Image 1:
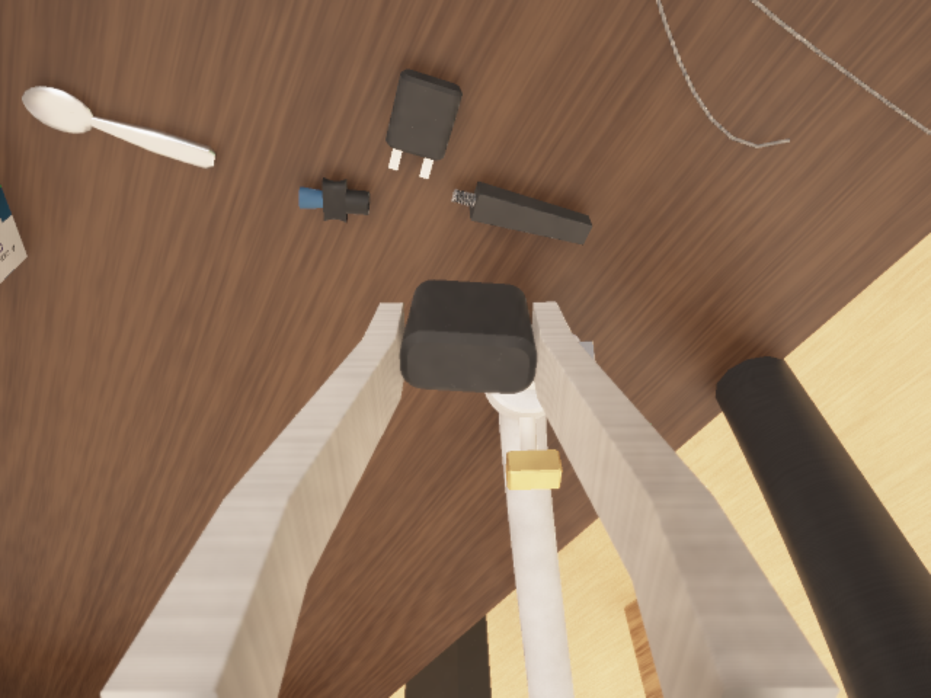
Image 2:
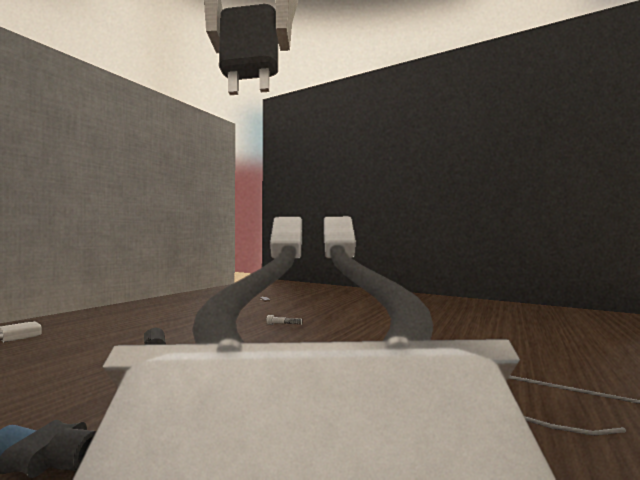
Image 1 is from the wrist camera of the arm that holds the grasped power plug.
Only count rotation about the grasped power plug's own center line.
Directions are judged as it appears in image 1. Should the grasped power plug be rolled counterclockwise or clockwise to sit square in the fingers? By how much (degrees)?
4° counterclockwise
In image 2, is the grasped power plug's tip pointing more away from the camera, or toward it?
toward
